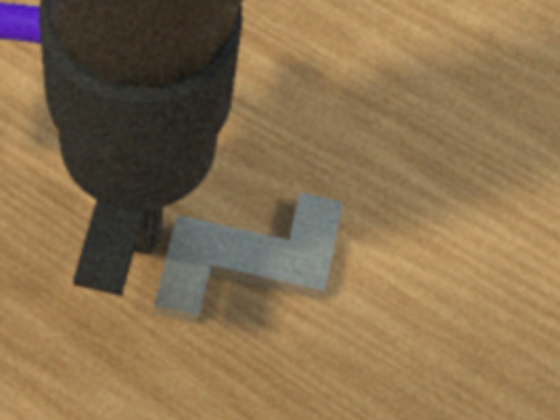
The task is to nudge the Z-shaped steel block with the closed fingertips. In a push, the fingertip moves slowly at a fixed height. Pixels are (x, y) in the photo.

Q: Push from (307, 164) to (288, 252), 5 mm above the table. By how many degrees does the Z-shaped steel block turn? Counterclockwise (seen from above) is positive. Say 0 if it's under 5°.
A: -24

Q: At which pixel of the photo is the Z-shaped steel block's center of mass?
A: (249, 257)

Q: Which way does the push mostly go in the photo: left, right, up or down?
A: down
